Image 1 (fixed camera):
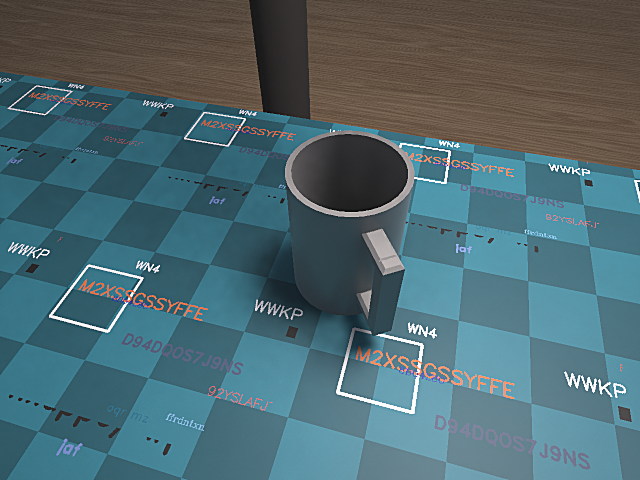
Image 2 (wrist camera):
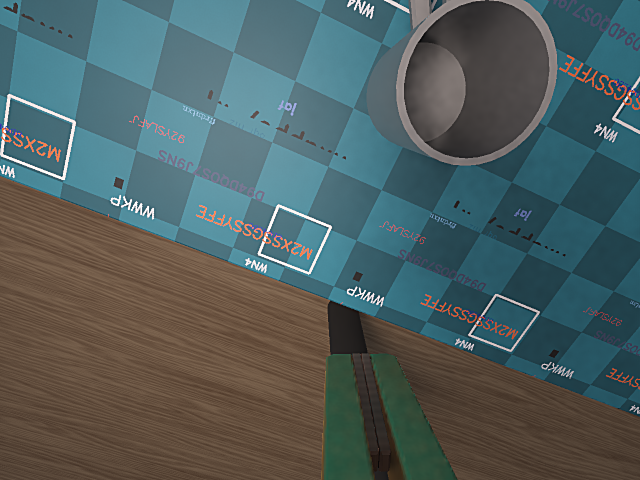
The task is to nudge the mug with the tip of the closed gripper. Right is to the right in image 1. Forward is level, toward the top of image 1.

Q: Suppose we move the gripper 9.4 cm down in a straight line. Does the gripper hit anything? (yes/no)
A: no
